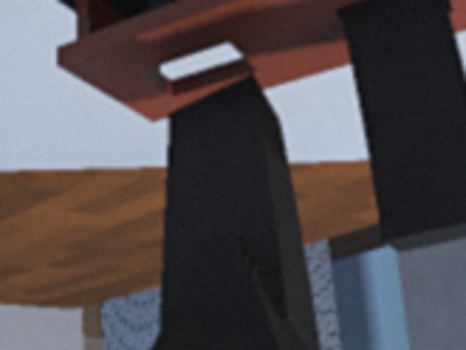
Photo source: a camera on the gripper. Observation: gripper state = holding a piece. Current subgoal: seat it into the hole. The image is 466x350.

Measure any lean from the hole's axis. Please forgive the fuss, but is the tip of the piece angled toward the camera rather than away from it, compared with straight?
No
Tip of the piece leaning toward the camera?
No
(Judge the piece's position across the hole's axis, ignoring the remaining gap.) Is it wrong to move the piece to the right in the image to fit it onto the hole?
Yes
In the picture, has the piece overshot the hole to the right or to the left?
It has overshot to the right.
